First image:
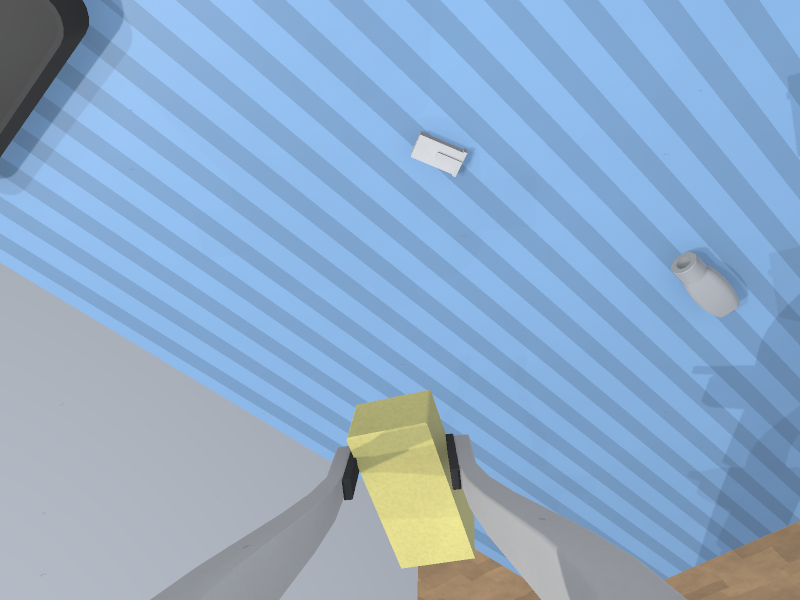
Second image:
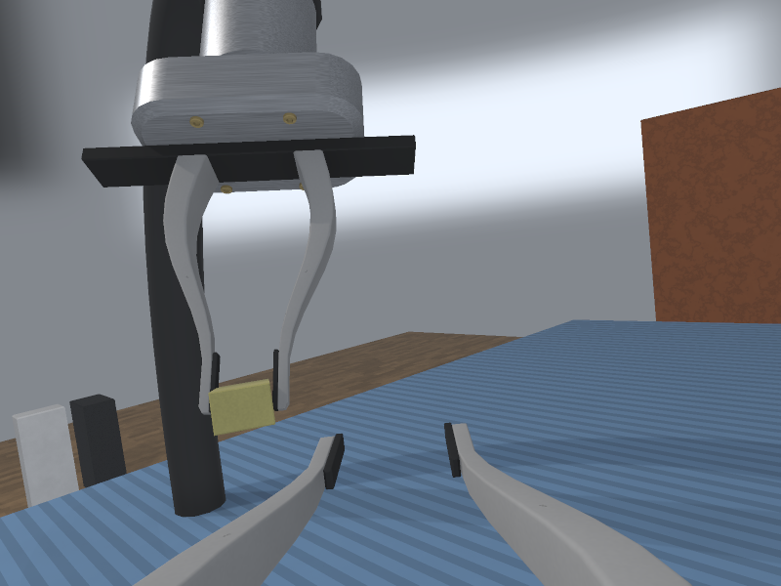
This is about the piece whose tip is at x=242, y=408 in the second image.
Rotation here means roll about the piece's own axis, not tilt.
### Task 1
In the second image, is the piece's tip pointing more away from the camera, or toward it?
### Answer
Toward

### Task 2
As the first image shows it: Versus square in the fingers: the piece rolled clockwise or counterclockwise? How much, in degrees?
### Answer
Clockwise, 6.4°
